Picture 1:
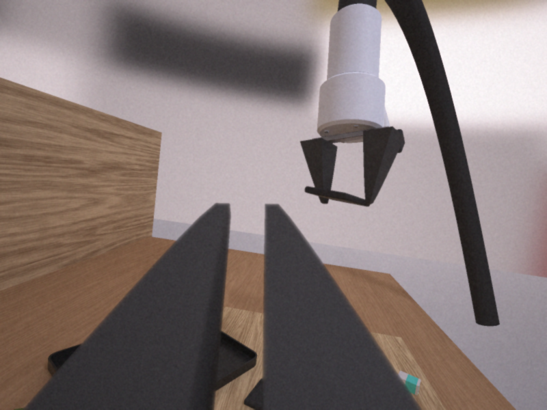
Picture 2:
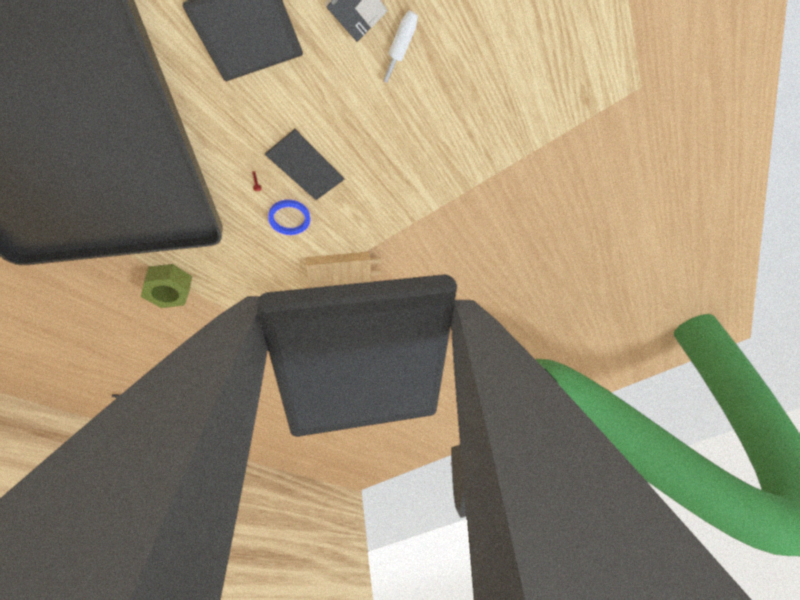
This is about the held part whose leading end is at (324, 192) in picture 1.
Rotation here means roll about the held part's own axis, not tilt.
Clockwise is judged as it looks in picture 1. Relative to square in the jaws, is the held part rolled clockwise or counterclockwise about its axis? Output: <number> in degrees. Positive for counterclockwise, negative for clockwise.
-10

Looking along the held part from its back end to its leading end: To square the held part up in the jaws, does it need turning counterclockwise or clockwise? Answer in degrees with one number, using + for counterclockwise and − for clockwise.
-10

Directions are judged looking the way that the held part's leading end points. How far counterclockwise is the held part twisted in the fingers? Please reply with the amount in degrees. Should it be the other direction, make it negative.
10

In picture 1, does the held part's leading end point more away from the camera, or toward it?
toward
